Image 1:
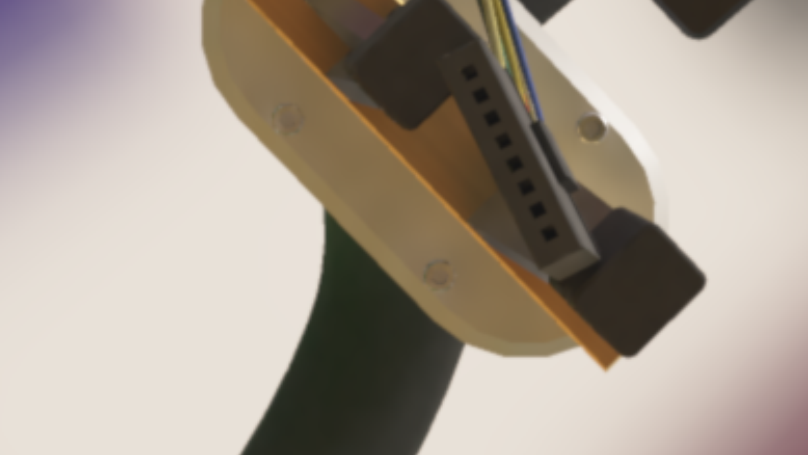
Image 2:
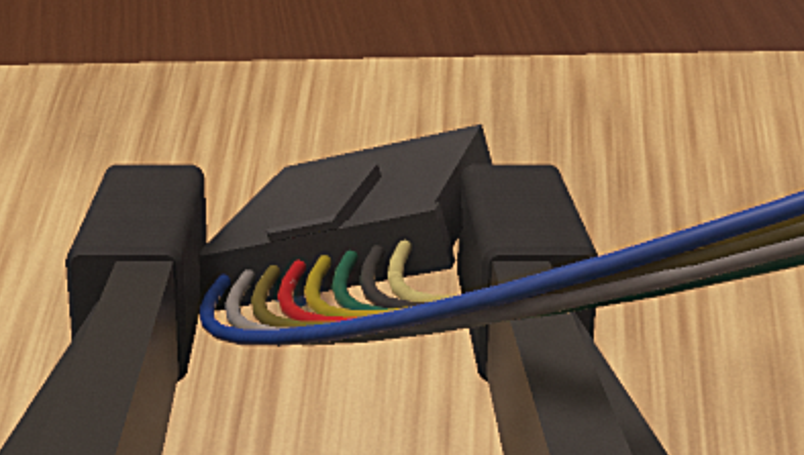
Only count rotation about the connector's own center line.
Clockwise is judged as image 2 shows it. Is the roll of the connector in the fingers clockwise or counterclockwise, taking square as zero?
counterclockwise

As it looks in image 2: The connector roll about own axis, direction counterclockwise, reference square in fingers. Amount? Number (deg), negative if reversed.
17

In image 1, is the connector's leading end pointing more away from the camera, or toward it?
toward
